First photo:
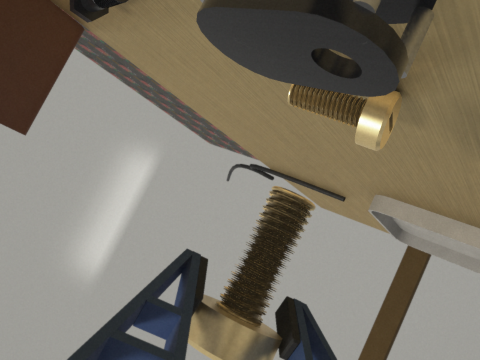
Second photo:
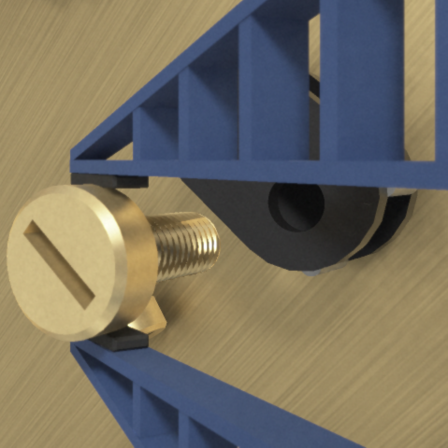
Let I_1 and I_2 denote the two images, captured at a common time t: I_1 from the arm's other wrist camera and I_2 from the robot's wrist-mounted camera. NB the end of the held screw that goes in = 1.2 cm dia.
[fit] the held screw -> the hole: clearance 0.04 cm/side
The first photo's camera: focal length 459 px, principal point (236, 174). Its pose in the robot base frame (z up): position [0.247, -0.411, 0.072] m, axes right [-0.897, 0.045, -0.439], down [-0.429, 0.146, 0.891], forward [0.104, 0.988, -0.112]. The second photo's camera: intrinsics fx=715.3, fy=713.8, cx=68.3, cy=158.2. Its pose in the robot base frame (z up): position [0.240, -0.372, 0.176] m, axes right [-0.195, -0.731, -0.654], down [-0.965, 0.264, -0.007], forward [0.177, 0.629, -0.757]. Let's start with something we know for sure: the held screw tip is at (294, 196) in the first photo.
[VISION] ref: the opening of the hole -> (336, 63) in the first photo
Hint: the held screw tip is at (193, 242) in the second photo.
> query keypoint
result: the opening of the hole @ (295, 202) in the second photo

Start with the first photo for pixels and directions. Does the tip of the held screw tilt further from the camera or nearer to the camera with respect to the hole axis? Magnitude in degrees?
further, 1.9 degrees
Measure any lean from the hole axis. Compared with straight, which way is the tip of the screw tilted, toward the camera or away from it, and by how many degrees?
Away from the camera, 1.9°
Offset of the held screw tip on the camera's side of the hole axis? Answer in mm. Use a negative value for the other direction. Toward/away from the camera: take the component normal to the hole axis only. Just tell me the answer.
-8
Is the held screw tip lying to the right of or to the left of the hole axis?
right
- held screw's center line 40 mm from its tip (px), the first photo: (220, 352)
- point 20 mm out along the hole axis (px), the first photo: (299, 139)
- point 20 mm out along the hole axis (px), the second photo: (253, 207)
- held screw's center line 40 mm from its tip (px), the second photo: (57, 263)
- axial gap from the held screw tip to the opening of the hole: 31 mm
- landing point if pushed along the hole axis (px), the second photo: (267, 231)
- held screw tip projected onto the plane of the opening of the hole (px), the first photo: (347, 83)
